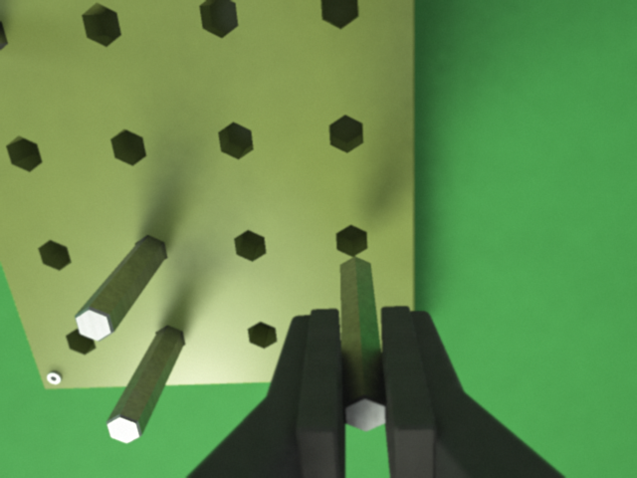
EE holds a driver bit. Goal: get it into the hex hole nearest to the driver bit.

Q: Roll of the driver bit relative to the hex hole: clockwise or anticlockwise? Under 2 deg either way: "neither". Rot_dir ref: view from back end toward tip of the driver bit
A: neither
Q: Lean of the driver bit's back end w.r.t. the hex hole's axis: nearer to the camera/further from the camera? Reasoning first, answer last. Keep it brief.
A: If it were straight, the driver bit would be seen about 27° from end-on
It's seen about 31° from end-on
Its back end leans 31 - 27 = 4° further from the camera, so its tip points nearer to the camera
So: Further
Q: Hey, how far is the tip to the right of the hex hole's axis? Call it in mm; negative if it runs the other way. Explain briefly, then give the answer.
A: Tip at (355,270), hex hole at (351,241)
Gap along the axis ≈ 11.9 mm
Pushed straight in, it lands at (354,250)
Its miss has a component of 2.5 px to the right
Scale that way ≈ 3.61 px/mm
Offset = 2.5 / 3.61 = 0.7 mm
So: +0.7
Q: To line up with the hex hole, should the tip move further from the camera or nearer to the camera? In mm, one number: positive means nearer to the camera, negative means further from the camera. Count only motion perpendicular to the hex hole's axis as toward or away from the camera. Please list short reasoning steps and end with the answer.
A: Tip at (355,270), hex hole at (351,241)
Gap along the axis ≈ 11.9 mm
Pushed straight in, it lands at (354,250)
Its miss has a component of 9.7 px further from the camera
Scale that way ≈ 3.28 px/mm
Offset = 9.7 / 3.28 = 3.0 mm
So: +3.0
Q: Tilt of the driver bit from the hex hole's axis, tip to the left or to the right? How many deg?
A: 1 deg left
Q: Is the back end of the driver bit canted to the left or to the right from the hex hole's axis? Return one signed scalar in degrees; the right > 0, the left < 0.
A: +1
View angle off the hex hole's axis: 24 deg
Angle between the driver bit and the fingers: 6 deg
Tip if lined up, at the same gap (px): (352,260)
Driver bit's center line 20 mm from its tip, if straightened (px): (357,311)
